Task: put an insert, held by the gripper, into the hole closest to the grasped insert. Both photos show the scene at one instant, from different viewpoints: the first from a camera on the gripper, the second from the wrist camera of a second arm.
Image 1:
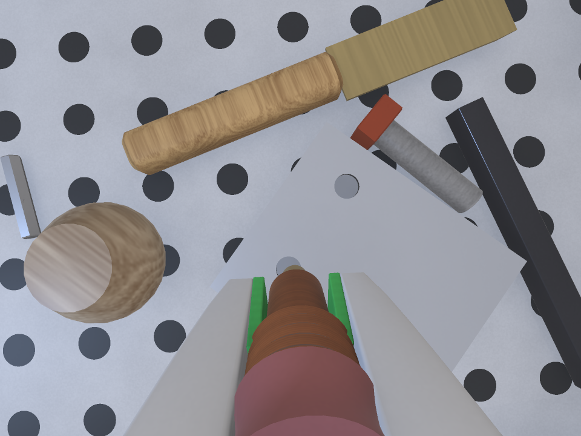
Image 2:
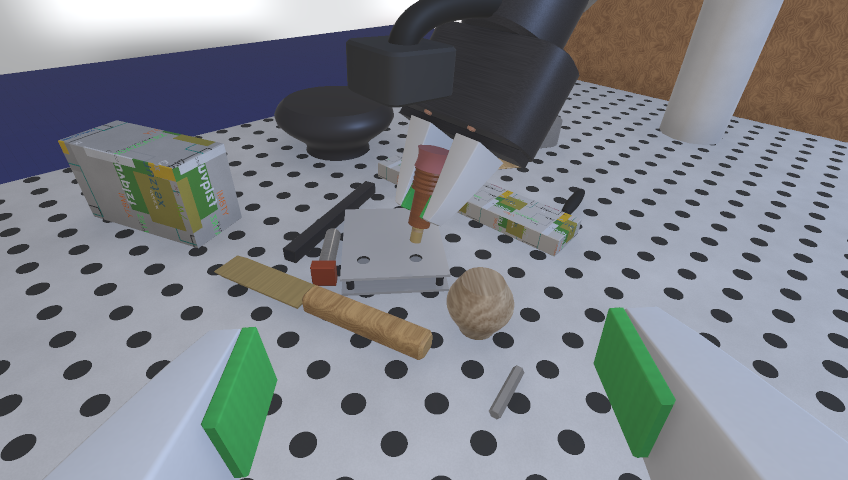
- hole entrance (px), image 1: x=288, y=269
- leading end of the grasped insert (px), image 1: x=294, y=276
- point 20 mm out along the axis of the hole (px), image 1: x=287, y=278
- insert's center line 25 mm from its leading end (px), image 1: x=298, y=321
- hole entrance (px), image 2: x=415, y=258
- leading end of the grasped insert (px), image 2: x=415, y=241
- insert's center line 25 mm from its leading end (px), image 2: x=423, y=205
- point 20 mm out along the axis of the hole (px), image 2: x=416, y=232
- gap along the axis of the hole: 12.4 mm
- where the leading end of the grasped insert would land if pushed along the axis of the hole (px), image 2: x=414, y=256
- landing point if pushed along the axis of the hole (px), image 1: x=294, y=270
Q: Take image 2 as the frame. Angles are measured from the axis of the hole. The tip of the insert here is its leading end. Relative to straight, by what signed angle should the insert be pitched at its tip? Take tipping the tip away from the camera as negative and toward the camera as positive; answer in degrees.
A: -11°
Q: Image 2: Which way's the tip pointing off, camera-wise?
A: Toward the camera.
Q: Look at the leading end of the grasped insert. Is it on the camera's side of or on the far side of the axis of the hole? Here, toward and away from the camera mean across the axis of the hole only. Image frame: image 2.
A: far side
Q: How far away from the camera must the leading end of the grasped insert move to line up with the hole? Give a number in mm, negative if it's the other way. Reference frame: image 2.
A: -1.8
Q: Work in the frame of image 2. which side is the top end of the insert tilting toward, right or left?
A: right
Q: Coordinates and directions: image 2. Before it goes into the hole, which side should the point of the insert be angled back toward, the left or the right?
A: It should be angled back toward the right.
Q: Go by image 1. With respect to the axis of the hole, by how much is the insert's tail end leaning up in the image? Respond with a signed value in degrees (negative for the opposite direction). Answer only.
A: -14
